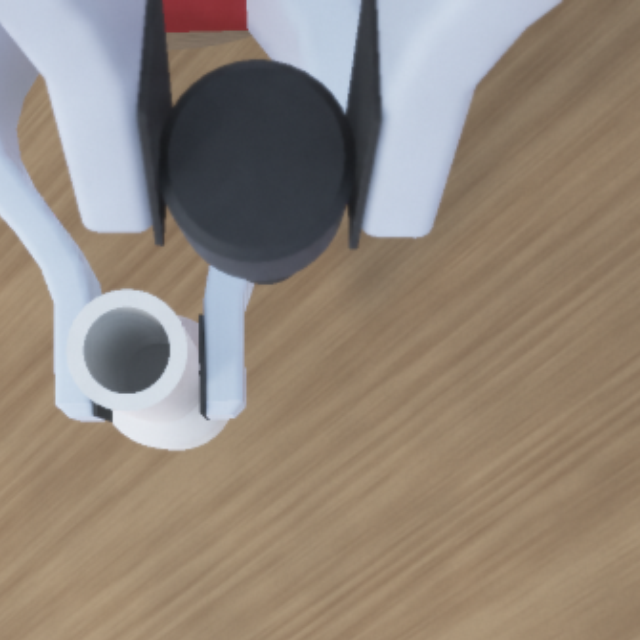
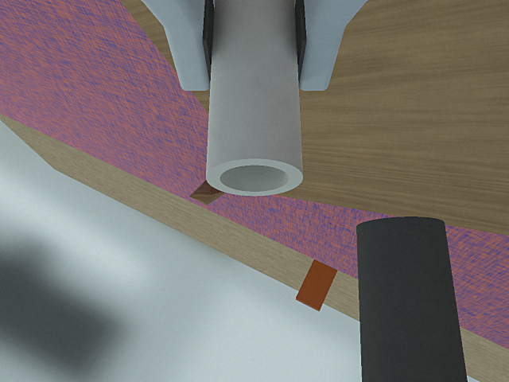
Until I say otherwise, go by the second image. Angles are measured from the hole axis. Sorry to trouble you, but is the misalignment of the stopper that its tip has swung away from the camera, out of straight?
No
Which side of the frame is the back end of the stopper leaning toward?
Left
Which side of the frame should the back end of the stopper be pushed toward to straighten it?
Right
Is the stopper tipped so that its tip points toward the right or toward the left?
Its tip points toward the right.
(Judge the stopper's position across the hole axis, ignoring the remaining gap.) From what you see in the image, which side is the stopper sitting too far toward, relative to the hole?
The right
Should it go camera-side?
No.
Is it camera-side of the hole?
Yes.
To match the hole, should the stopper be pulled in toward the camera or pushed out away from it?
Pushed out
